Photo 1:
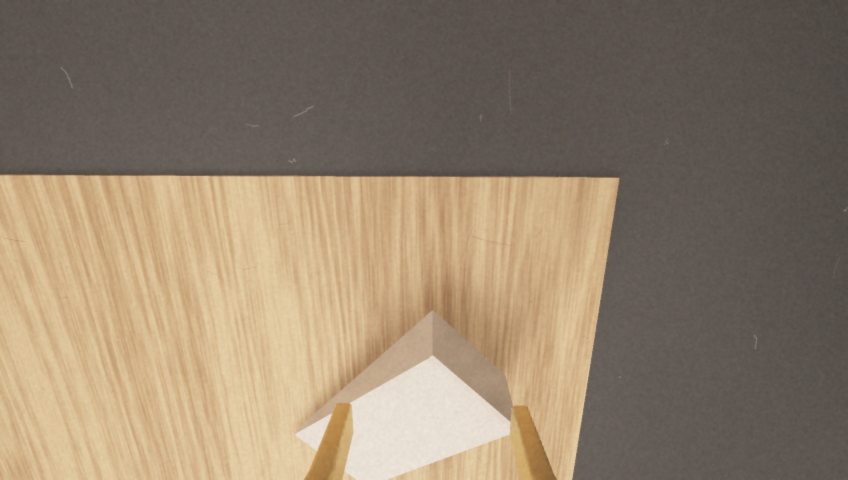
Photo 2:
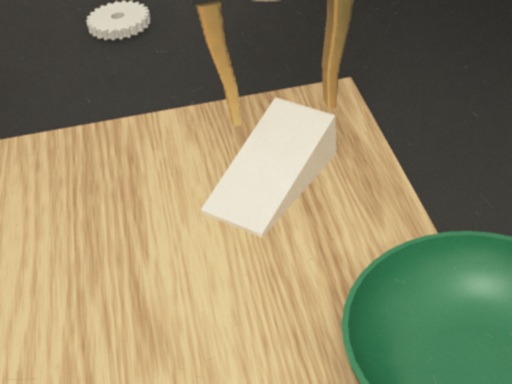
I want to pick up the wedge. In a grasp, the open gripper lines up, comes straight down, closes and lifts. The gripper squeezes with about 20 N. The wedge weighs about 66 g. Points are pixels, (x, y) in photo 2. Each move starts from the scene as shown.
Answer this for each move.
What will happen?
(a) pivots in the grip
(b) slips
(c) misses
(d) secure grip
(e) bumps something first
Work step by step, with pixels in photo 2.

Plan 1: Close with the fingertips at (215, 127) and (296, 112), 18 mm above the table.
Way in: clear.
The fingers overlap it by 14 mm from their tips.
They meet a corner or a slope.
That's too steep for friction to hold.
Answer: b

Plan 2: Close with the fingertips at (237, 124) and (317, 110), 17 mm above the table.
Way in: clear.
The fingers overlap it by 15 mm from their tips.
They meet a corner or a slope.
That's too steep for friction to hold.
Answer: b

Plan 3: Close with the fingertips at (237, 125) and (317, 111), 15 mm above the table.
Way in: clear.
The fingers overlap it by 16 mm from their tips.
They meet a corner or a slope.
That's too steep for friction to hold.
Answer: b

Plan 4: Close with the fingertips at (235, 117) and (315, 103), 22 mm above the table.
Way in: clear.
The fingers overlap it by 10 mm from their tips.
They meet a corner or a slope.
That's too steep for friction to hold.
Answer: b

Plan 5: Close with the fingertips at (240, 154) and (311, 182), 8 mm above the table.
Way in: clear.
The fingers overlap it by 14 mm from their tips.
Width at the pads: 45 mm
Once gripped, the pads press on it head-on.
Weight: about 66 g
Center of mass: (280, 158), 7 mm horizontally from the middle of where it's gripped
The pads can hold that.
Answer: d

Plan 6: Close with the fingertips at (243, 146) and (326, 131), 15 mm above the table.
Way in: a finger hits the wedge at (333, 115).
Answer: e
